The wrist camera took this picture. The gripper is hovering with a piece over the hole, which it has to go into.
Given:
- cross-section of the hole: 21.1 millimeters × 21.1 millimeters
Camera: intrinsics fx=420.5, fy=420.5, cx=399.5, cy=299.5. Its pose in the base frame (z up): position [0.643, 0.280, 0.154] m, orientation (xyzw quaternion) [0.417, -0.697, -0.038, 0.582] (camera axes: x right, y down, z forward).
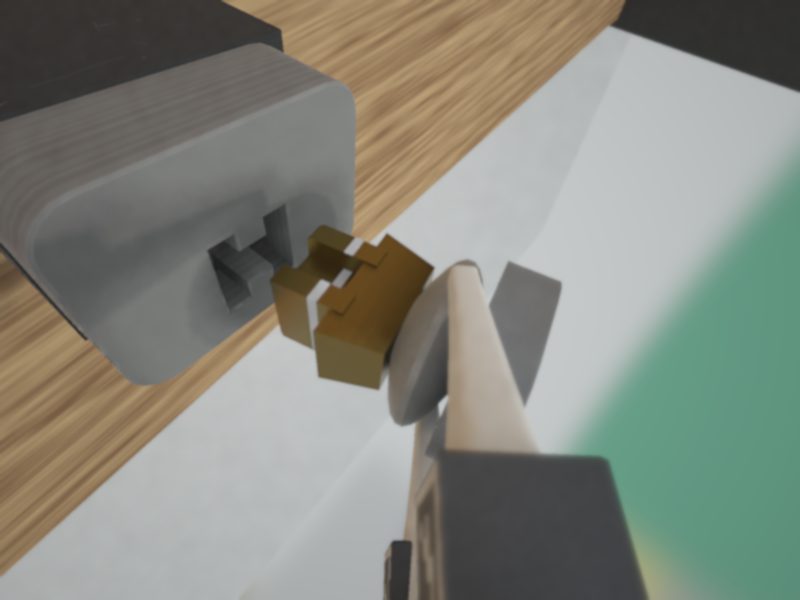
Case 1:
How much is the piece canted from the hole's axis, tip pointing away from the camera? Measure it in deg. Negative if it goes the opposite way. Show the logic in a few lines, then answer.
If it were straight, the piece would be seen about 59° from end-on
It's seen about 66° from end-on
Its rear end leans 66 - 59 = 7° away from the camera, so its tip points toward the camera
So: -7
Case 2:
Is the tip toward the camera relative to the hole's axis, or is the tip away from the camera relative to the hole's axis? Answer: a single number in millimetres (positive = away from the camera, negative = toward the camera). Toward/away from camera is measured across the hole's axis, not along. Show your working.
Tip at (299, 279), hole at (258, 259)
Gap along the axis ≈ 11.5 mm
Pushed straight in, it lands at (266, 254)
Its miss has a component of 3.1 px away from the camera
Scale that way ≈ 2.61 px/mm
Offset = 3.1 / 2.61 = 1.2 mm
So: +1.2
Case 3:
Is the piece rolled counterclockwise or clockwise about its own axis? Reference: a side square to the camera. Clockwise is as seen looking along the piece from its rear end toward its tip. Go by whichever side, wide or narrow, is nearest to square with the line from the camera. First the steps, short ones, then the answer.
Across its tip, its midline runs from (275, 307) to (321, 254)
Square to the camera, that would run from (282, 316) to (316, 243)
So it's rolled about 34° clockwise
So: clockwise
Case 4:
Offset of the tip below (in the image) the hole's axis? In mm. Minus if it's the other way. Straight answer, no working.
-2.1
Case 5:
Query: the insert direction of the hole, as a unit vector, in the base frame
[0.00, 0.00, -1.00]
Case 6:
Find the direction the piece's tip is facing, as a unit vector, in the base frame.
[0.03, 0.23, -0.97]
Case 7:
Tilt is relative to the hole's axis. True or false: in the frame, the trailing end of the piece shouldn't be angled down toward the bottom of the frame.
False
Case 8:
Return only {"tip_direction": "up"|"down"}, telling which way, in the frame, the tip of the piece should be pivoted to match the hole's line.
{"tip_direction": "up"}
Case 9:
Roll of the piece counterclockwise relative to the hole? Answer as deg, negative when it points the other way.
0
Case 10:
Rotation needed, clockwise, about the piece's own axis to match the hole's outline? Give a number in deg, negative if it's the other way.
0
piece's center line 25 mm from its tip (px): (396, 322)
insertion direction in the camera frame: [-0.78, -0.54, 0.32]
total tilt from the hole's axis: 13 degrees
